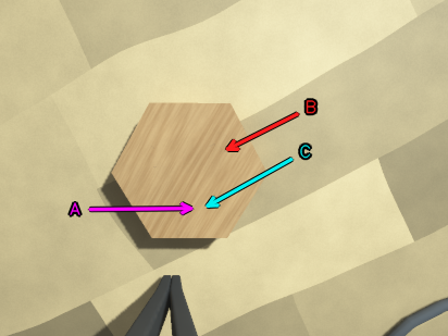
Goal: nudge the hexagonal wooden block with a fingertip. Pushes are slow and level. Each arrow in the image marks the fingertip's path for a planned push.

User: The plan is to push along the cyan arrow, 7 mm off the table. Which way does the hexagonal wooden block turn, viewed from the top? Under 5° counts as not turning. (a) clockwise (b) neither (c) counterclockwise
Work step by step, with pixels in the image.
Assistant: The push goes from [291, 159] to [208, 205].
In the image, it goes mostly left.
The center of mass is at [190, 171].
The push's line passes below the center of mass.
Pushing left, below the center of mass, turns it clockwise.
Answer: a
